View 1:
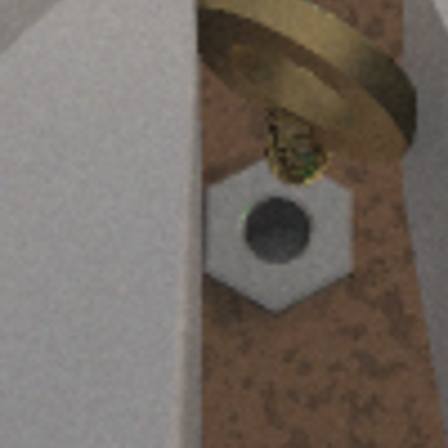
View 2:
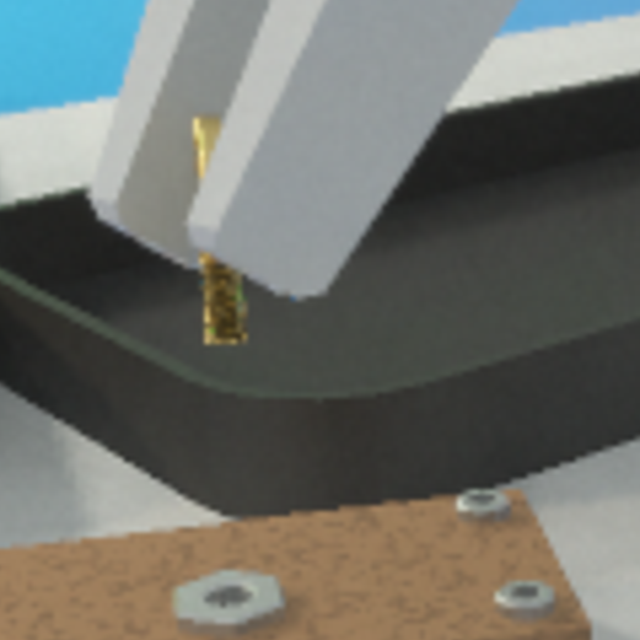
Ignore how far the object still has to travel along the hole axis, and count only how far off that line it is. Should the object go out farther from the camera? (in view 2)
No
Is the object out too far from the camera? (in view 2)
Yes
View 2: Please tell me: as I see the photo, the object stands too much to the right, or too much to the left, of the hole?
Too much to the right
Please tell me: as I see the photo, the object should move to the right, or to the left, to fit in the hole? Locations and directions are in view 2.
To the left
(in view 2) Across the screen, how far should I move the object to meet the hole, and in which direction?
2 mm to the left
